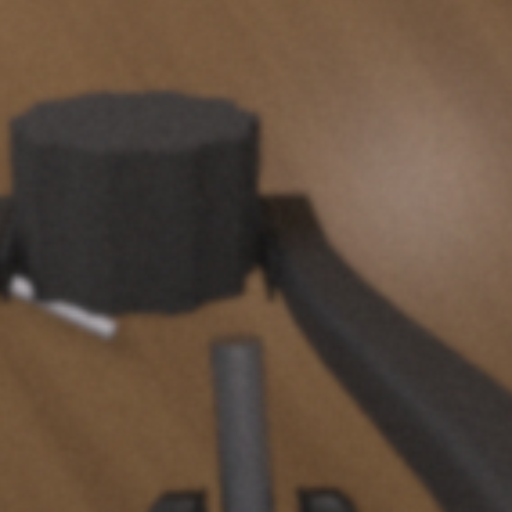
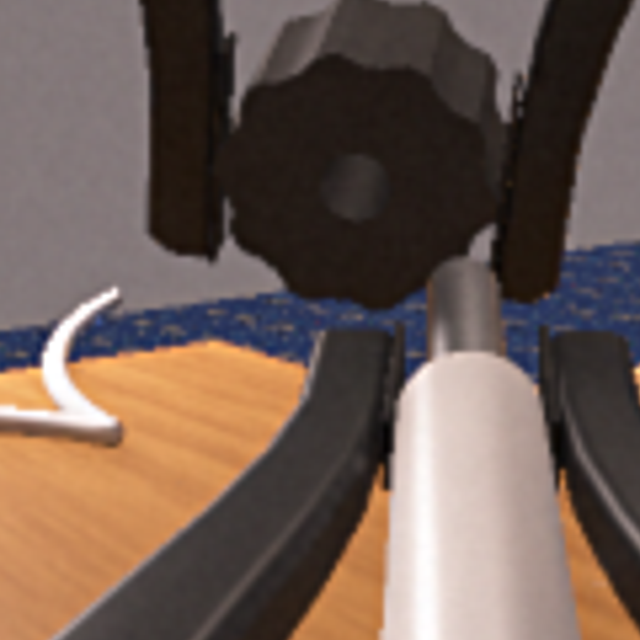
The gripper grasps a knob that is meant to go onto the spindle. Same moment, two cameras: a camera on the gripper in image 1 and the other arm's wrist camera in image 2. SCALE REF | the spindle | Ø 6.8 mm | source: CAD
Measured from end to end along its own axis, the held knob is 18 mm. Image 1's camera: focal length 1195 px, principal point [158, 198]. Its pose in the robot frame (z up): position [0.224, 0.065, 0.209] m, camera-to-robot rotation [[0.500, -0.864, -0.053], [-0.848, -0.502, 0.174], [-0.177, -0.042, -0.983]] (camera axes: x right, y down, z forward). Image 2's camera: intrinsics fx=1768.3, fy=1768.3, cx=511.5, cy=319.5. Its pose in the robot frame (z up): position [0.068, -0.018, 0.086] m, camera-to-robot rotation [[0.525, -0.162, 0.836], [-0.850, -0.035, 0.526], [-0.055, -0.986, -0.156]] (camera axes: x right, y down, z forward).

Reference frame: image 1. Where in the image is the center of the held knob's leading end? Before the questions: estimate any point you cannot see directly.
[136, 270]

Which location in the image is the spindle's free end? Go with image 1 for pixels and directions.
[235, 339]

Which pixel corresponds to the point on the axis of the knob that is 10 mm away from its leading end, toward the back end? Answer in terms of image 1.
[136, 188]

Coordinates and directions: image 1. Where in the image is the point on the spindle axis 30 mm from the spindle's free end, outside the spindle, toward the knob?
[217, 95]

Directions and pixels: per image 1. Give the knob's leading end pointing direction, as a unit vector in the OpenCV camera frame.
[0.00, 0.95, 0.31]

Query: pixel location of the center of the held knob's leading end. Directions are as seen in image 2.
[355, 187]

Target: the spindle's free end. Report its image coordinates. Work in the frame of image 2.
[462, 292]

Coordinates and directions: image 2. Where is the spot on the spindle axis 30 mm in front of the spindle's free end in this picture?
[458, 214]

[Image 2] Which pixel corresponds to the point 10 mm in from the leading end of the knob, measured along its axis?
[368, 146]

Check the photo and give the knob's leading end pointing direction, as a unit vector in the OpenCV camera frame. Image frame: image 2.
[-0.06, 0.49, -0.87]

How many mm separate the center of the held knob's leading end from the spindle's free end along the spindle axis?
10.6 mm

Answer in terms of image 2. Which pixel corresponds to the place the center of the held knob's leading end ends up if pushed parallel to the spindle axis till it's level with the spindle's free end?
[350, 214]

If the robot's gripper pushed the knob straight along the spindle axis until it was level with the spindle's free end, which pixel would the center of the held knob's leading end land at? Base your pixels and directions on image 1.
[144, 358]

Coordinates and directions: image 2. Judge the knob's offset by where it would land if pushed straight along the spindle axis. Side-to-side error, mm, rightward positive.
-10.9 mm

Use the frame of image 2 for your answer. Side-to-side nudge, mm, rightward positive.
10.9 mm

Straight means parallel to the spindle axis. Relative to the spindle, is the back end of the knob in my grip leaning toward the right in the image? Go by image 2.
Yes

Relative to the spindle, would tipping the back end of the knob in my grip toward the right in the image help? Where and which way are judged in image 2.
No

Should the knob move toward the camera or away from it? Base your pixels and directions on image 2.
away

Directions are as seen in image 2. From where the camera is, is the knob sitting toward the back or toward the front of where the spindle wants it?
front

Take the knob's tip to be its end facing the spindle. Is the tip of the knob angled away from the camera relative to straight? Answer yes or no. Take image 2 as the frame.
yes
